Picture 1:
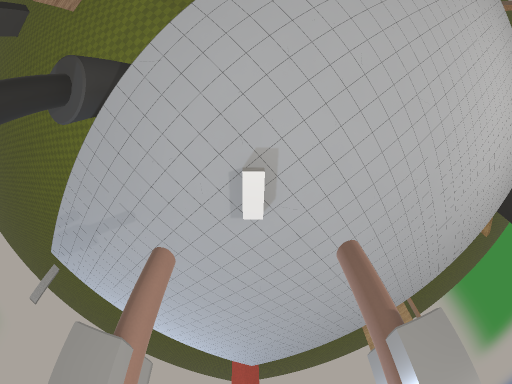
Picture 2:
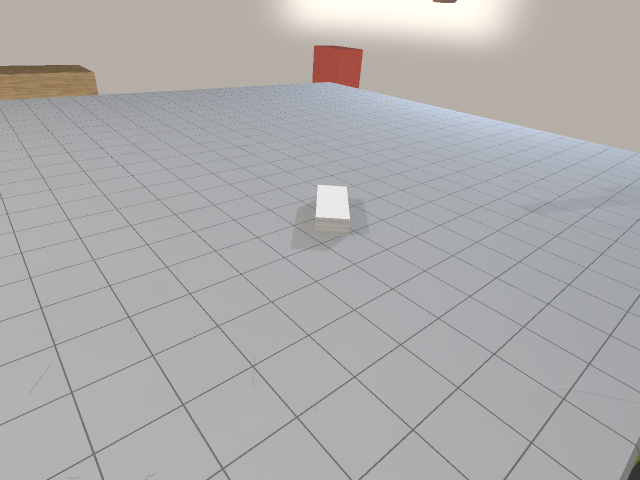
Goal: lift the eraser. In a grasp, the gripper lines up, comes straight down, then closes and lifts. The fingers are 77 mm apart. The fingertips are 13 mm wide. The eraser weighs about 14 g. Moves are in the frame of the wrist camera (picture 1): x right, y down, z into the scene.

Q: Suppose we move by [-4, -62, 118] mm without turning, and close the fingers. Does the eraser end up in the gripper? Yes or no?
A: No
